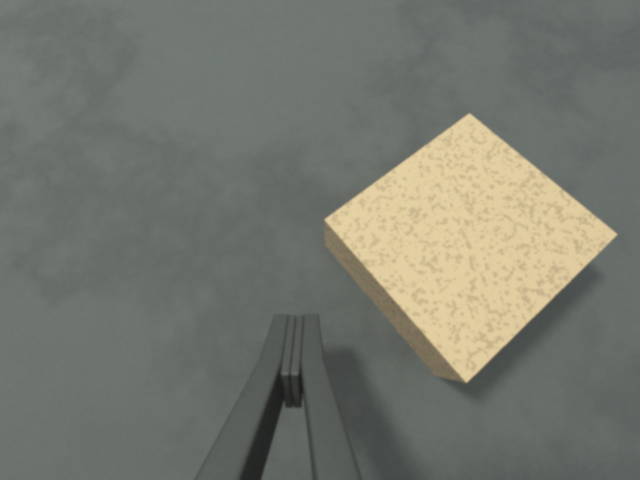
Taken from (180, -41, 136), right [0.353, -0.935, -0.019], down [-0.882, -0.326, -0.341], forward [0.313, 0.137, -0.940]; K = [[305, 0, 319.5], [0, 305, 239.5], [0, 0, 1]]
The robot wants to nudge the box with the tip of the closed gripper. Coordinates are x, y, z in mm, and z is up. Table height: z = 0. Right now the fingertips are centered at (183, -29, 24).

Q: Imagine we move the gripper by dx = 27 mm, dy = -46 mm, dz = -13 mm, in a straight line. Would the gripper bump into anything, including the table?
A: Yes.
